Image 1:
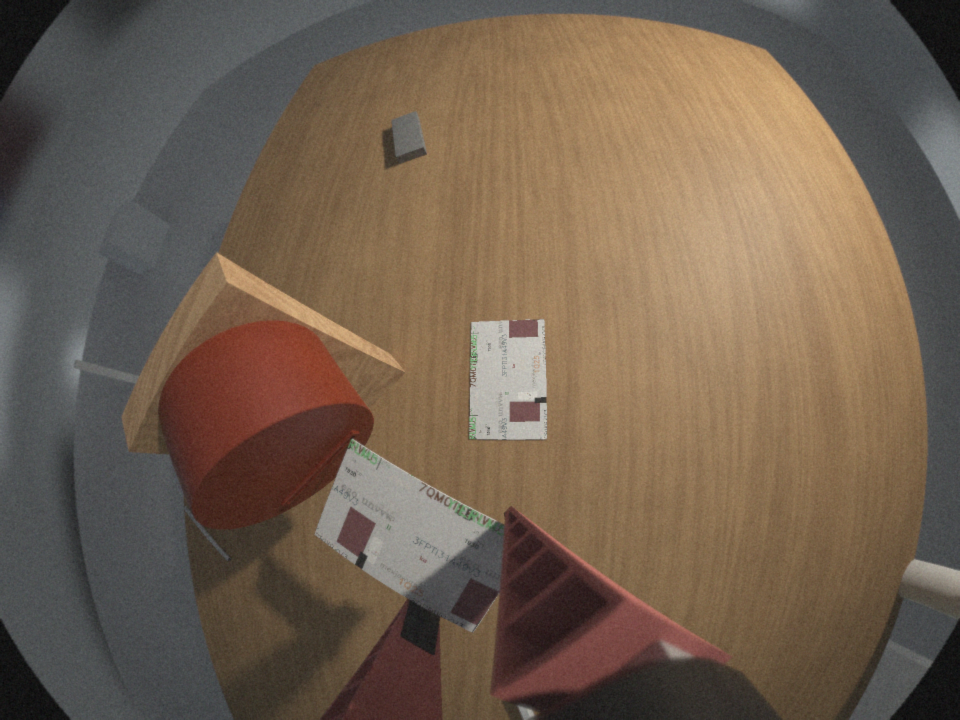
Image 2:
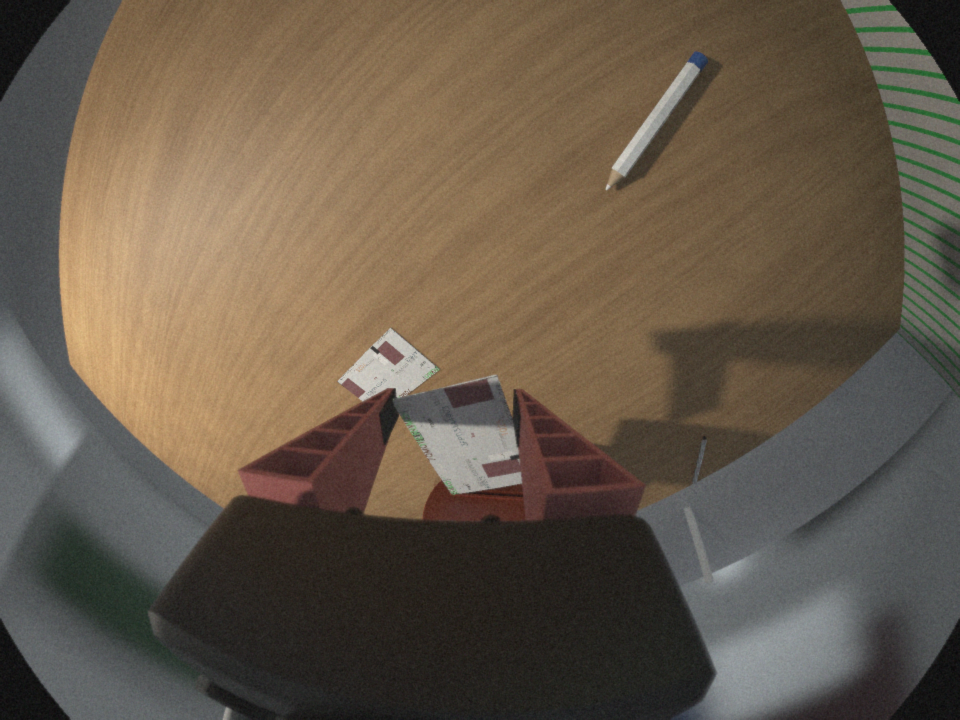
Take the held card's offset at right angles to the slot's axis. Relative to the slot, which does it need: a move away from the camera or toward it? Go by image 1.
away
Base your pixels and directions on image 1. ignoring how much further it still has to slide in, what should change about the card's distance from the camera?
make it farther
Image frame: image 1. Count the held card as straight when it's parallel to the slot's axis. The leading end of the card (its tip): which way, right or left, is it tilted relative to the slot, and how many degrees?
Left, 18°
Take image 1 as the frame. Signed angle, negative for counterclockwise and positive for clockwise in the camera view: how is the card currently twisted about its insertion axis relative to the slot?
-2°
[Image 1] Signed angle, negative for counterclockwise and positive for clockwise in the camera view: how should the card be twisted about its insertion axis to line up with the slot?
2°
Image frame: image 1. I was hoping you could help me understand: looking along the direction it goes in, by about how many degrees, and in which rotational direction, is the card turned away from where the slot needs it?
2° counterclockwise
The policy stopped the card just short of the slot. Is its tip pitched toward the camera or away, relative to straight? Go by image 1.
Its tip is pitched away from the camera.
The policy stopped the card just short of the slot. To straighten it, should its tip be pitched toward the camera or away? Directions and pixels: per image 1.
Its tip should be pitched toward the camera.
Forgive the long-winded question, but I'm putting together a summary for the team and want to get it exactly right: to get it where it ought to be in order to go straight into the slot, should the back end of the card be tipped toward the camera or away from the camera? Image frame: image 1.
Away
